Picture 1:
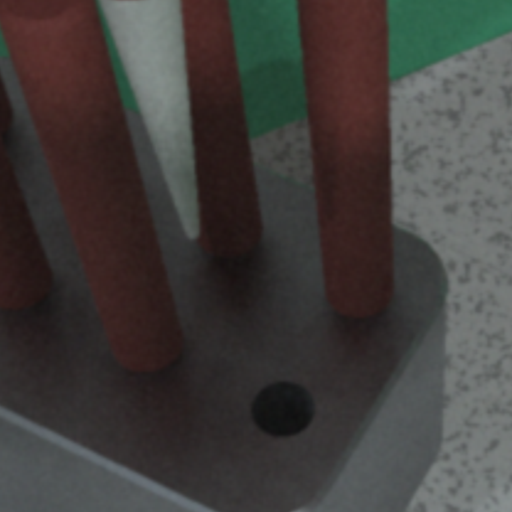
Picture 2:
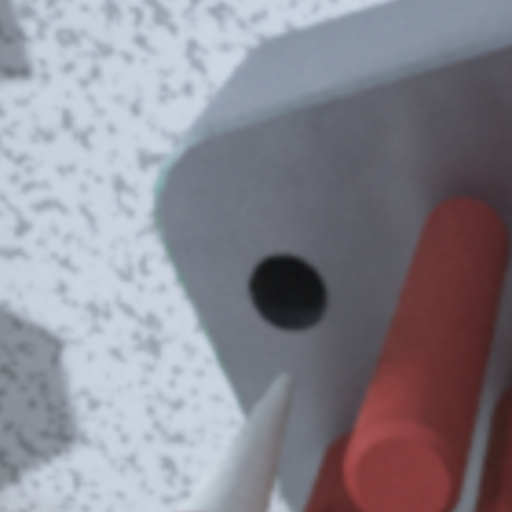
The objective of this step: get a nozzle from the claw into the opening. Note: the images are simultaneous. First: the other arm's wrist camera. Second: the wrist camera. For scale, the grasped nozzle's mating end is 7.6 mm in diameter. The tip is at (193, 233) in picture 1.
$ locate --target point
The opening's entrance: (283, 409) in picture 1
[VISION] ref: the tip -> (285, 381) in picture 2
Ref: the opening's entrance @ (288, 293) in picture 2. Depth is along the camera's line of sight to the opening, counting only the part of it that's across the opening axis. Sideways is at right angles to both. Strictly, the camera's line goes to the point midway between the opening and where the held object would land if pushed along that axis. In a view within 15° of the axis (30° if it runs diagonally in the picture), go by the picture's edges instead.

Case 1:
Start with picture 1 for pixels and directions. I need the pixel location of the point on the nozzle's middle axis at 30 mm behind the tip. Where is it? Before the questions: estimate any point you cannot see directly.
(149, 40)
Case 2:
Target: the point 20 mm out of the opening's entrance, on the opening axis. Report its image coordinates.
(270, 328)
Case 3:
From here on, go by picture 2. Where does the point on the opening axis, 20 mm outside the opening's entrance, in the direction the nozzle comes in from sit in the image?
(257, 357)
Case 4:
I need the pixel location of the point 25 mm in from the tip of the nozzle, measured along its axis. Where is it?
(237, 491)
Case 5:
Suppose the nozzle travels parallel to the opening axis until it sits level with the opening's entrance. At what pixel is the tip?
(339, 258)
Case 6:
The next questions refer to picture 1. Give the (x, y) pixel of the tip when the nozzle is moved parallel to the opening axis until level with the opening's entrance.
(230, 399)
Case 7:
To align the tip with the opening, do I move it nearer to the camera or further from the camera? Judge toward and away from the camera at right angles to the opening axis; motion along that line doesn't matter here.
nearer
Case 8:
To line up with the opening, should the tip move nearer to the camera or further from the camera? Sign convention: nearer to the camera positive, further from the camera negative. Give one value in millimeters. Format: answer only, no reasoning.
3
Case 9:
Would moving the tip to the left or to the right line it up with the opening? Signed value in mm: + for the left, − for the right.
-7
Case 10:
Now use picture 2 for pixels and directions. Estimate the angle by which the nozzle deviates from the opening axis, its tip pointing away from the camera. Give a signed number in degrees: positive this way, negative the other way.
0
